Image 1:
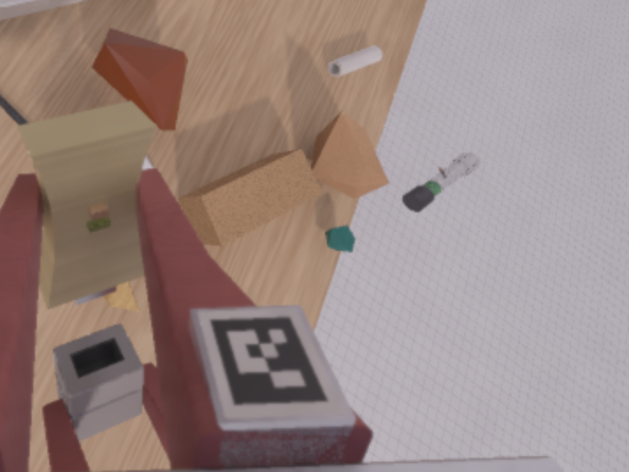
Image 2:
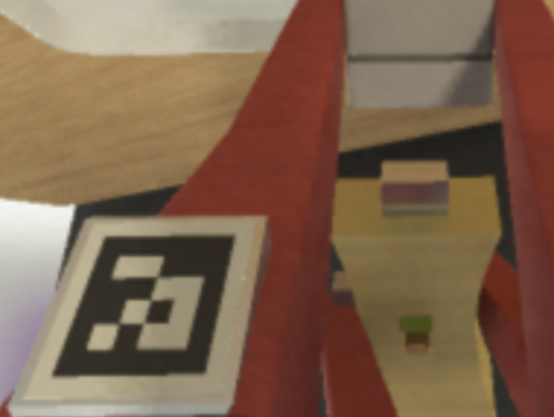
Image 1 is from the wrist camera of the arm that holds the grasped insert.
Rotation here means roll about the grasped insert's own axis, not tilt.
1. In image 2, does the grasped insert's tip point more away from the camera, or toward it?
toward
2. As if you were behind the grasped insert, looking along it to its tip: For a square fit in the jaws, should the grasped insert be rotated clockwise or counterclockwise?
clockwise
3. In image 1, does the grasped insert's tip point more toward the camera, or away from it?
away
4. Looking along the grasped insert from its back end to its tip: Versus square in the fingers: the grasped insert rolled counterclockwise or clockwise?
counterclockwise
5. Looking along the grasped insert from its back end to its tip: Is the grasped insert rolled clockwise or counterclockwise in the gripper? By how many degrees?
counterclockwise, 20 degrees
